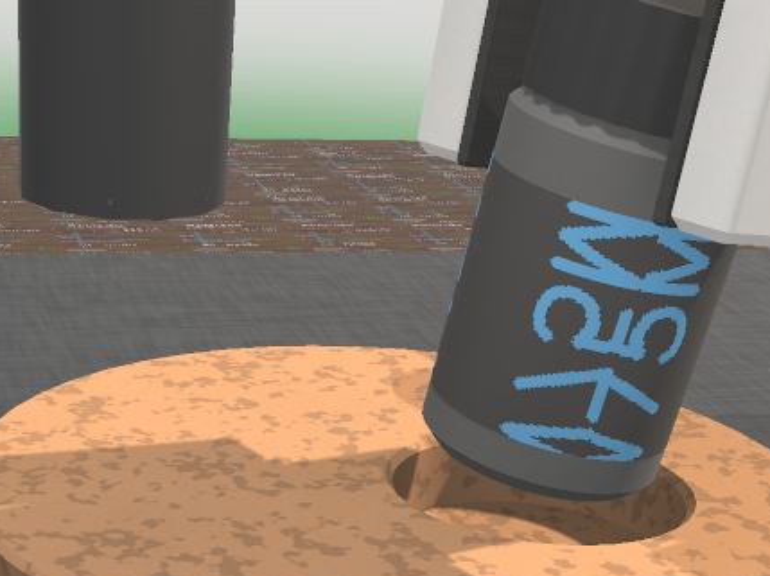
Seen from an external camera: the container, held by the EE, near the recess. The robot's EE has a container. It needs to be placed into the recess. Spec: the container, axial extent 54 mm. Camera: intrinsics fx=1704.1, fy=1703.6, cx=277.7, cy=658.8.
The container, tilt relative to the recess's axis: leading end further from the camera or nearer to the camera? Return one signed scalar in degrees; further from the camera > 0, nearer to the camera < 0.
1
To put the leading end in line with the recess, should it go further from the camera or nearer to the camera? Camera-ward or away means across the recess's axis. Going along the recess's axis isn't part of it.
nearer
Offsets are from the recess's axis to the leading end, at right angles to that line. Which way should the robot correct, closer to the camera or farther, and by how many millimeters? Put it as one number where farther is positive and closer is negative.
-1.1 mm
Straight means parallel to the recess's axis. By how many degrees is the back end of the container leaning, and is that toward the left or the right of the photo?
9°, toward the right.
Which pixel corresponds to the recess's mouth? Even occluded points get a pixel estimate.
[539, 483]
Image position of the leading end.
[534, 454]
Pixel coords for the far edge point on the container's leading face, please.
[539, 420]
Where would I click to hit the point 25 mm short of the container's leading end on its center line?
[596, 257]
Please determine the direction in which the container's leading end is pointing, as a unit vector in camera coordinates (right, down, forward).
[-0.21, 0.85, 0.48]
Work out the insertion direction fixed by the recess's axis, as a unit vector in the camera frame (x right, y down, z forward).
[-0.06, 0.89, 0.46]
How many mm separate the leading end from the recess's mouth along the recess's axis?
3.2 mm
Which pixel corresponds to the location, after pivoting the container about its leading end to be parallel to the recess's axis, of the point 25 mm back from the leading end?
[561, 250]
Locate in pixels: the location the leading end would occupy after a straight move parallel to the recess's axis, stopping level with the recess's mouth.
[530, 478]
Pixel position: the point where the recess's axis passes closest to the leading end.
[542, 458]
